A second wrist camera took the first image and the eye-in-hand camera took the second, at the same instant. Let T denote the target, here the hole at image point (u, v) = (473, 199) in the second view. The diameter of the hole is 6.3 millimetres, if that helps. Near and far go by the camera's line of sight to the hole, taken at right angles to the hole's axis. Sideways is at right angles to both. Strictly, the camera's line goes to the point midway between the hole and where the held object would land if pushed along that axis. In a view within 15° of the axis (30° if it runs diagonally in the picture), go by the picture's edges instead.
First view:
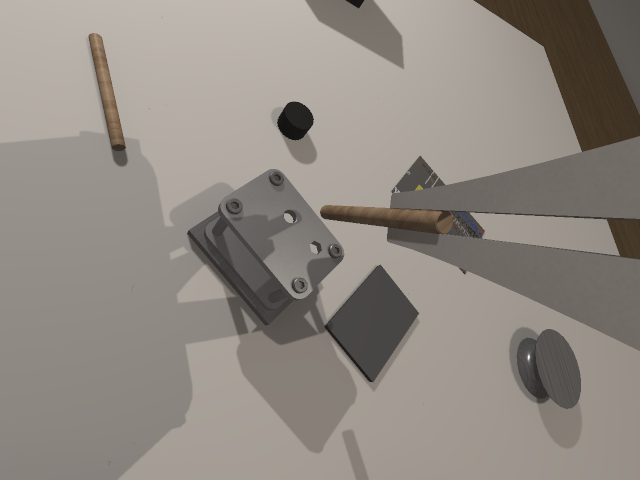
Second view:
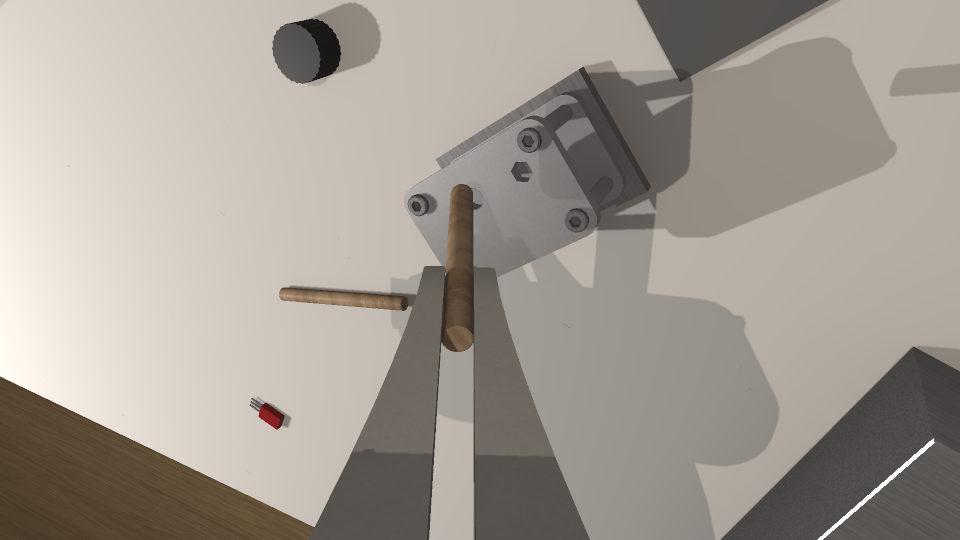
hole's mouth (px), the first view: [290, 216]
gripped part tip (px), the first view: [326, 212]
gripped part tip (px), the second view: [461, 193]
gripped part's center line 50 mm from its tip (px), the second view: [458, 299]
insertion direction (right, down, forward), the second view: [0.41, -0.42, 0.81]
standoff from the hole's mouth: 16.7 mm
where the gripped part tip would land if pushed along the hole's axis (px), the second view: [487, 174]
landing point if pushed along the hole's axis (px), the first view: [308, 225]

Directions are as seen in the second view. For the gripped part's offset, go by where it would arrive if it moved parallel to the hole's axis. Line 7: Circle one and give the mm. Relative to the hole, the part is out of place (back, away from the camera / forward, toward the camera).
Forward, toward the camera, 8.8 mm

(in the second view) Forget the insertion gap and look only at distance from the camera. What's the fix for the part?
Move it away from the camera.

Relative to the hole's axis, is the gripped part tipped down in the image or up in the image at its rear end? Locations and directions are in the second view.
down

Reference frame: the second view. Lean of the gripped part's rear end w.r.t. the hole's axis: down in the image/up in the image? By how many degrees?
down, 19 degrees

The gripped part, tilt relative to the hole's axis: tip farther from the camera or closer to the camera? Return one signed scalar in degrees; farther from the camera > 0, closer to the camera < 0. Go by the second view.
16

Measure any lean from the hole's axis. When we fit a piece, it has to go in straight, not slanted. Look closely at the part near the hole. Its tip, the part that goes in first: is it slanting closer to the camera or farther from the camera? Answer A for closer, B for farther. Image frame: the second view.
B

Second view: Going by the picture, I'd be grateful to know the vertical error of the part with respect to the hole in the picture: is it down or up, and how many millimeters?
Up, 3.0 mm
